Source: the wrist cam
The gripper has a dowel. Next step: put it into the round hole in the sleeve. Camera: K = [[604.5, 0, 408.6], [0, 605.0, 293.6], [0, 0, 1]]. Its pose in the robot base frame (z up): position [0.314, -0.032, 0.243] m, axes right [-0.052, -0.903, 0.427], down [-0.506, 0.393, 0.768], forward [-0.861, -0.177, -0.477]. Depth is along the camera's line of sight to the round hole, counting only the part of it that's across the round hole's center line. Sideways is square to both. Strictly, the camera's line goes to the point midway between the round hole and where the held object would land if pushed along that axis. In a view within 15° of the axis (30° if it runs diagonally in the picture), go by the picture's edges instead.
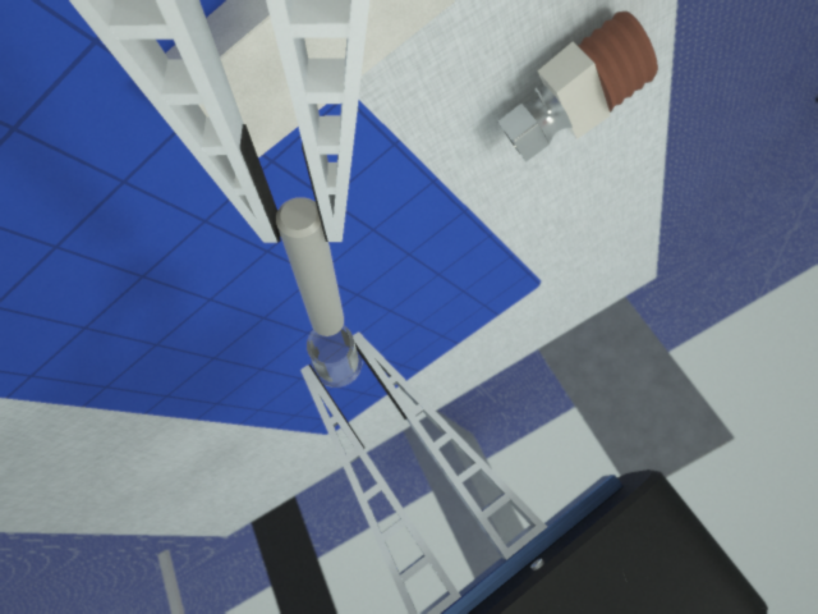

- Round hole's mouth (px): (330, 344)
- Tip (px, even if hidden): (328, 322)
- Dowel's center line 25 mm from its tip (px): (320, 294)
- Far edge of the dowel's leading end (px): (324, 311)
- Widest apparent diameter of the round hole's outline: 40 px
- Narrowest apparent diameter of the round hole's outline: 37 px
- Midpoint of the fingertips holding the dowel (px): (303, 231)
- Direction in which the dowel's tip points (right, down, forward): [-0.02, 0.41, 0.91]
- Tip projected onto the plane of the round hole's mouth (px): (331, 333)
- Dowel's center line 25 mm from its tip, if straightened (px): (319, 294)

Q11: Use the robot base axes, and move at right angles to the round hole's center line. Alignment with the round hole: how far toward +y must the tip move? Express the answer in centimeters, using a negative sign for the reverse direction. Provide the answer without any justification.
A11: 0.22

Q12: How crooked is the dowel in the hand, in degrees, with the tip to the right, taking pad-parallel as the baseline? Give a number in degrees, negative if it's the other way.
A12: -1

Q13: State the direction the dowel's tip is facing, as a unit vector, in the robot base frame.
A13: [-0.99, 0.02, -0.13]

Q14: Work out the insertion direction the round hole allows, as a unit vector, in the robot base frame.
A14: [-0.99, 0.00, -0.12]

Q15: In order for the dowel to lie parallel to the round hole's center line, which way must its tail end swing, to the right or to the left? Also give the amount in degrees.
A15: 1° left

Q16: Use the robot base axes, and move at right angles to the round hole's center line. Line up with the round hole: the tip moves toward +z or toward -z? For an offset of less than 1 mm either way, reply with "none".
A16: +z

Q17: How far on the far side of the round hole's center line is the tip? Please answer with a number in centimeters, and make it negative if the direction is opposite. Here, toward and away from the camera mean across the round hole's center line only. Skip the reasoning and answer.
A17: 0.41

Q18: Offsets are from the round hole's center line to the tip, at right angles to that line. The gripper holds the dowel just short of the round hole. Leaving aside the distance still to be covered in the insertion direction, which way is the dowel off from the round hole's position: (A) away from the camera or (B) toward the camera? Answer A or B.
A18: A

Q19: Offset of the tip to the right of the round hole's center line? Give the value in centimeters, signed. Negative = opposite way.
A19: 0.18

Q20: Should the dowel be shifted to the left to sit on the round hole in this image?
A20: Yes
